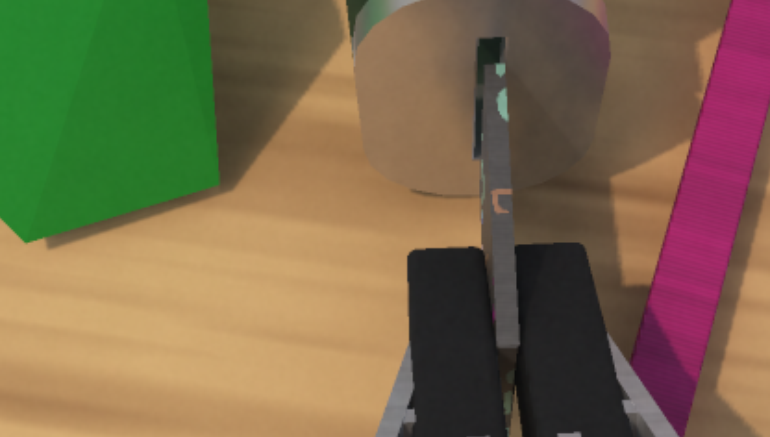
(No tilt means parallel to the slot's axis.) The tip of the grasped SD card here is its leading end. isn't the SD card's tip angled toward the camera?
no

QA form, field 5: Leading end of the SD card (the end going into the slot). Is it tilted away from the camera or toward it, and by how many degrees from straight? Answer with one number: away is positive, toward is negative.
5°

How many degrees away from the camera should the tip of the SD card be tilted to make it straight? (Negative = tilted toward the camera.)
-5°

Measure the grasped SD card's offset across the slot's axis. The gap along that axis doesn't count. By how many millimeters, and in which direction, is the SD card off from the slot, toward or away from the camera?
3.7 mm away from the camera

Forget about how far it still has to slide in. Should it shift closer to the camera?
Yes
